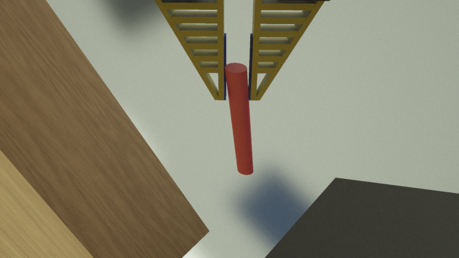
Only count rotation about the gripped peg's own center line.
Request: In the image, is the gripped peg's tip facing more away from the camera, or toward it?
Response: Away
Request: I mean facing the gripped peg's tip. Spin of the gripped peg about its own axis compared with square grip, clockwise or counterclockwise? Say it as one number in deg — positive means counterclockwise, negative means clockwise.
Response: 18
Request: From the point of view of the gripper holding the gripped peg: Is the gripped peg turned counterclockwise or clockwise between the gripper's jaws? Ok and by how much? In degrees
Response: 18° clockwise
